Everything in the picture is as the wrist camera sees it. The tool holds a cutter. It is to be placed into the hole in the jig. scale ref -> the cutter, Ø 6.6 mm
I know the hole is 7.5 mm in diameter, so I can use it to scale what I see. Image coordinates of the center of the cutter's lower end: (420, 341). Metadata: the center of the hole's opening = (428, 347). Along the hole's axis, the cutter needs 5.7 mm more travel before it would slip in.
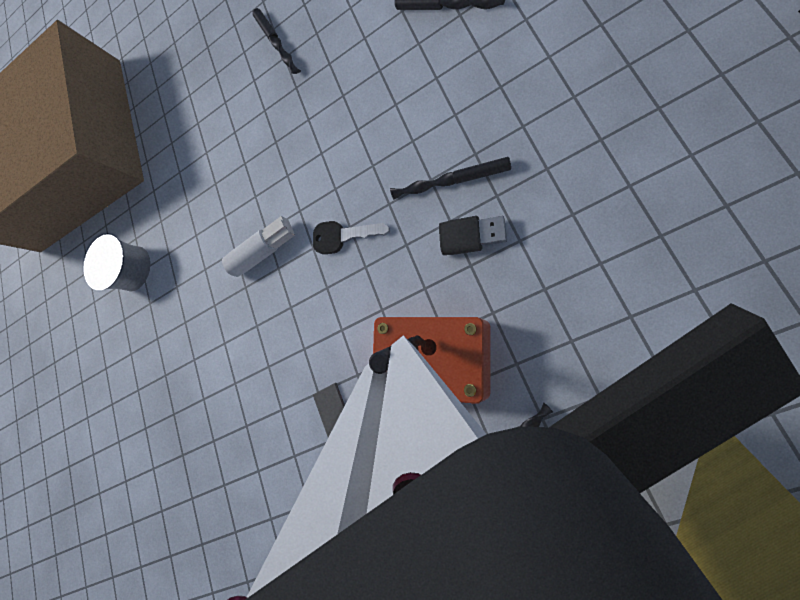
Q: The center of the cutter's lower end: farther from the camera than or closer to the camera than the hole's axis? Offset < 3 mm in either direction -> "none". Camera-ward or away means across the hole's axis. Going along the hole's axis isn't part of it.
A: none
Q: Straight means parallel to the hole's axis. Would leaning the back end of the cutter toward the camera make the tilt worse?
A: Yes
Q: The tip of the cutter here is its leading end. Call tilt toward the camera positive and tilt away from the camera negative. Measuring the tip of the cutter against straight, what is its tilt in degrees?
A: -8.0°
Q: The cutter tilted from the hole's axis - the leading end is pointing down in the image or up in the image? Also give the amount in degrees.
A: Up, 7.3 degrees
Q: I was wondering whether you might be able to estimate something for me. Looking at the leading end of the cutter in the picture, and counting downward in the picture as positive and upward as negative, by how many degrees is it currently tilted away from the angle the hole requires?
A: -7.3°
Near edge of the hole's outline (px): (436, 348)
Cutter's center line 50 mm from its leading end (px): (389, 357)
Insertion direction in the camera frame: [0.37, 0.14, 0.92]
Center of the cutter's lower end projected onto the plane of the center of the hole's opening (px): (424, 341)
